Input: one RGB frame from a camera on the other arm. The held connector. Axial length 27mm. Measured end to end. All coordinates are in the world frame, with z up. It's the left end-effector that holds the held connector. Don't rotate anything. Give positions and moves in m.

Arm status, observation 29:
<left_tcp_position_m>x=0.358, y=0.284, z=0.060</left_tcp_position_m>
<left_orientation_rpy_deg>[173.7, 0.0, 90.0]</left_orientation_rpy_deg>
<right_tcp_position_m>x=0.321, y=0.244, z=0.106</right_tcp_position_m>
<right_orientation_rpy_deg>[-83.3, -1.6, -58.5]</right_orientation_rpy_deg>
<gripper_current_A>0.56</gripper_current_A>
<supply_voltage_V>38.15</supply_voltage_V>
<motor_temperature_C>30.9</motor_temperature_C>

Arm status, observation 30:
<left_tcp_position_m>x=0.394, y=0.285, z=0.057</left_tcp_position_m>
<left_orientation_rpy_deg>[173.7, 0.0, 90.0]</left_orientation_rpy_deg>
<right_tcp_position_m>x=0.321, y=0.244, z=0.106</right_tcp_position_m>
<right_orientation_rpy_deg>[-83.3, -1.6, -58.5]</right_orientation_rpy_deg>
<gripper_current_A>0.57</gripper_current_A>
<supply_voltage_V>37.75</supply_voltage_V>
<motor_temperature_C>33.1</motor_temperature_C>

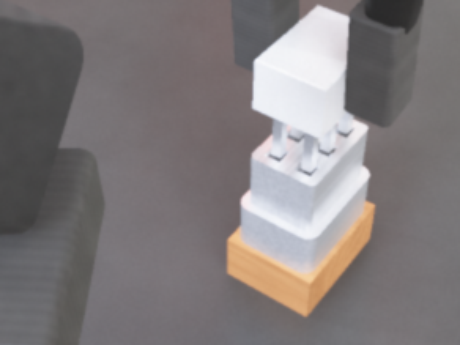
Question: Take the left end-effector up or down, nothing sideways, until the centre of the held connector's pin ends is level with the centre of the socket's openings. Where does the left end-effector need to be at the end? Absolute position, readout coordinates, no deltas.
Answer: x=0.394, y=0.285, z=0.057
